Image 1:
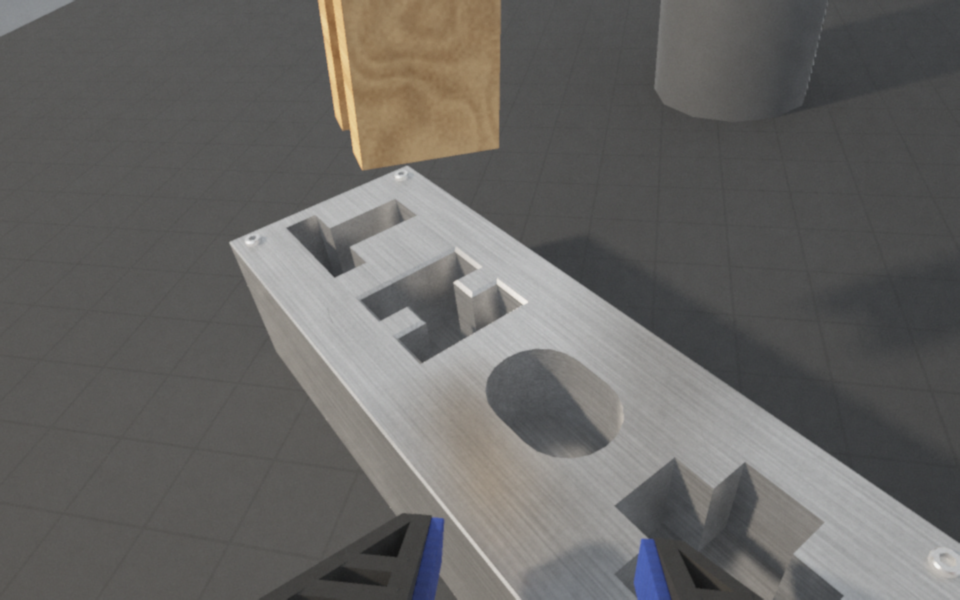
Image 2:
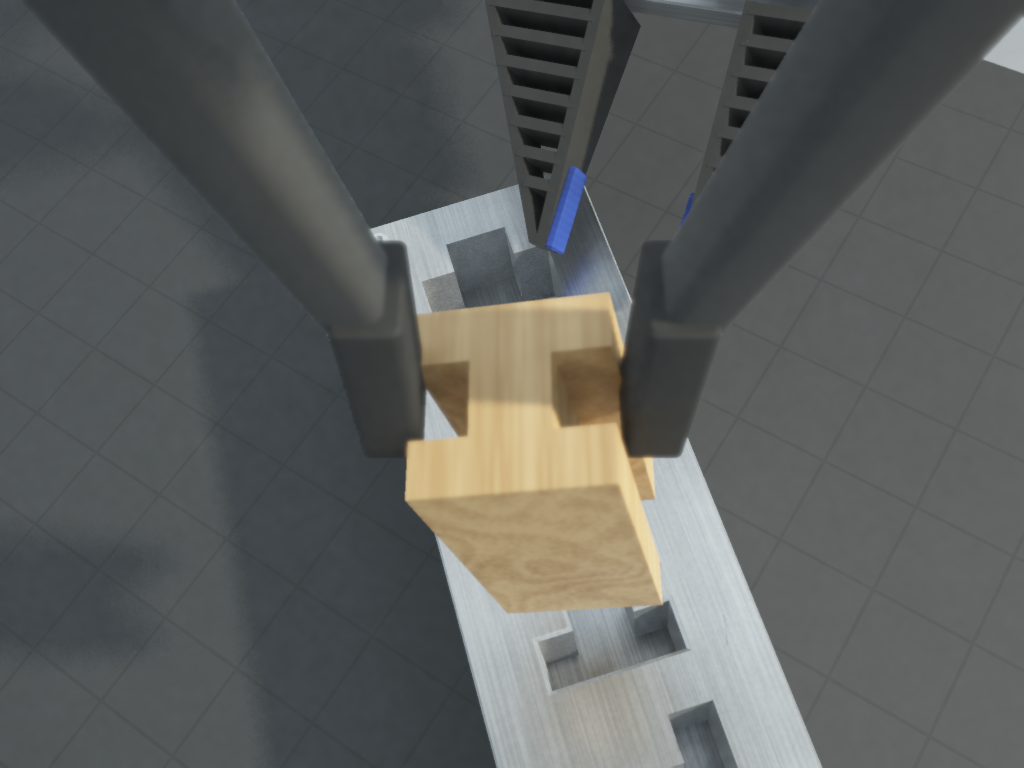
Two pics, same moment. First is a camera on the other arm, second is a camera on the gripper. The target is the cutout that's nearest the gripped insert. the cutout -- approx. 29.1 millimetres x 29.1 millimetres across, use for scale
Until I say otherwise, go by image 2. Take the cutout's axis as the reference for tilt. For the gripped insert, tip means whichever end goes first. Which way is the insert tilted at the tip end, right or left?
Right

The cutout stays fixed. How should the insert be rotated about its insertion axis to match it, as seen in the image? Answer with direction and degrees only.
counterclockwise 16 degrees

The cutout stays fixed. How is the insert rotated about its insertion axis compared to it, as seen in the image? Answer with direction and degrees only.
clockwise 16 degrees

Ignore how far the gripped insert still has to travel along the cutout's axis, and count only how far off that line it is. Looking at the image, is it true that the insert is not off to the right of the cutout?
Yes
